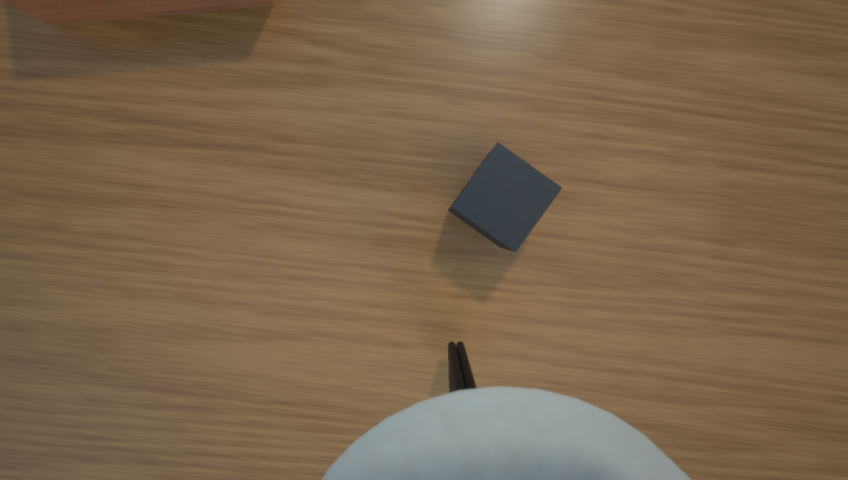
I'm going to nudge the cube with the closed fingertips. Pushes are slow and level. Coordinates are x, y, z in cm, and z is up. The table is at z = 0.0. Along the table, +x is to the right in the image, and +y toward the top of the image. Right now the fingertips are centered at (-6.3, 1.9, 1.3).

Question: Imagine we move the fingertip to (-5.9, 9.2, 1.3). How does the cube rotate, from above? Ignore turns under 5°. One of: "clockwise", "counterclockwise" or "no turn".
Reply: clockwise
